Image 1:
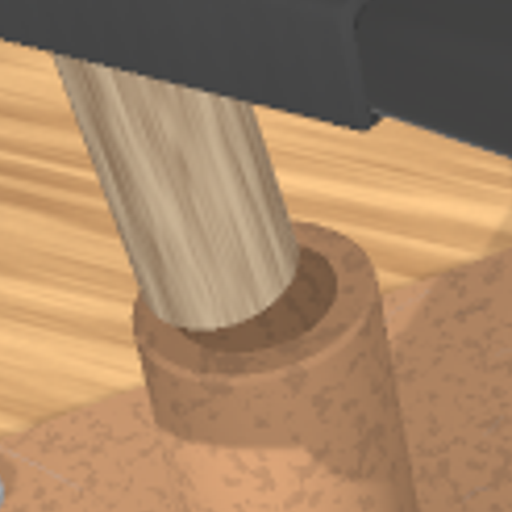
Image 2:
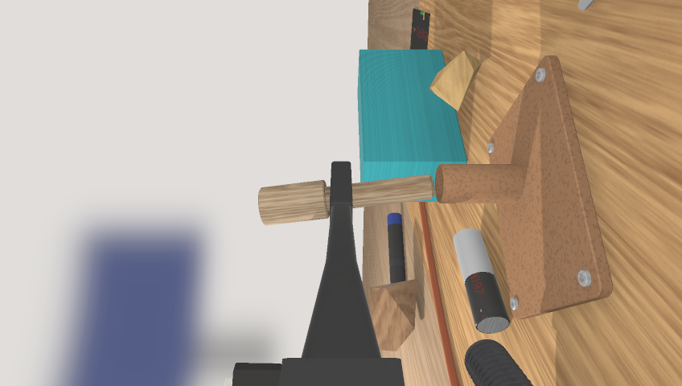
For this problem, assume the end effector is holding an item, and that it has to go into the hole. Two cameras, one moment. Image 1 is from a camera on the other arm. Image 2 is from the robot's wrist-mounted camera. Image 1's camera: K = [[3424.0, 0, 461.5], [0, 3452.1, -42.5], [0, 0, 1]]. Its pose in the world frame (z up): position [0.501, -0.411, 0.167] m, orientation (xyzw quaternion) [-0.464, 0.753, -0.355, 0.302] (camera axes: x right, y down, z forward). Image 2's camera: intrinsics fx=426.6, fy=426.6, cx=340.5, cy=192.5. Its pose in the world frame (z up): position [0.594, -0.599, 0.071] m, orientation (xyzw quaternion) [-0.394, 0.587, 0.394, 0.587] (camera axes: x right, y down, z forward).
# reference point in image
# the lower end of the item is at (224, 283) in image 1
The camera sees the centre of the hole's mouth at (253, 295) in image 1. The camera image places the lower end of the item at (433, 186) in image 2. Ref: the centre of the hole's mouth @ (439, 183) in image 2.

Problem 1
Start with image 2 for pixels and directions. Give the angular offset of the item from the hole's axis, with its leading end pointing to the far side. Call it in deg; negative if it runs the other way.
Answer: -4
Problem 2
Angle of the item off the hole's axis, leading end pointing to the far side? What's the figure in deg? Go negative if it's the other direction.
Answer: -4
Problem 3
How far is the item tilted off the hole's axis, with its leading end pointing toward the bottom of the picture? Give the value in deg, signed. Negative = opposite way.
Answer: -7
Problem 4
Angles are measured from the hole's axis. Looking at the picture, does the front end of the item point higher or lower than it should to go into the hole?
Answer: higher
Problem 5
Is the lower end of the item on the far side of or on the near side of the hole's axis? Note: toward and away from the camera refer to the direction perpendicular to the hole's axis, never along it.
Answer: far side
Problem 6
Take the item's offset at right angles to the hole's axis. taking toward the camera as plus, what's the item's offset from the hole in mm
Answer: -1.4 mm
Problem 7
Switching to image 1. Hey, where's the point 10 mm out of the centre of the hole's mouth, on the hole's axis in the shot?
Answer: (226, 166)
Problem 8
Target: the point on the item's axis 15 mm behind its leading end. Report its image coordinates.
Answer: (163, 107)
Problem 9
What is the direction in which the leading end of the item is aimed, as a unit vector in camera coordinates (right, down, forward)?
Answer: [0.19, 0.73, 0.65]
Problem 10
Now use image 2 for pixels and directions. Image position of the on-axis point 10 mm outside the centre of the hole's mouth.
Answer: (413, 183)
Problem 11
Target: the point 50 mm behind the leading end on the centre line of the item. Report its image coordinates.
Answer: (307, 201)
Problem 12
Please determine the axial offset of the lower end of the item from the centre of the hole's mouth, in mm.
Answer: 1.9 mm
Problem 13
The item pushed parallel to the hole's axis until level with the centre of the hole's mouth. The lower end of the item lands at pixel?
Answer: (438, 186)
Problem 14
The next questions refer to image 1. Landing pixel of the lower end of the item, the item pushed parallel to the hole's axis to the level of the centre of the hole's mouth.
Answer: (229, 307)
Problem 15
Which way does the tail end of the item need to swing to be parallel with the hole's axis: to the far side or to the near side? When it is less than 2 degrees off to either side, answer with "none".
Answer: far side
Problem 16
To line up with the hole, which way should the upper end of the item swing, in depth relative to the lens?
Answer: Away from the lens
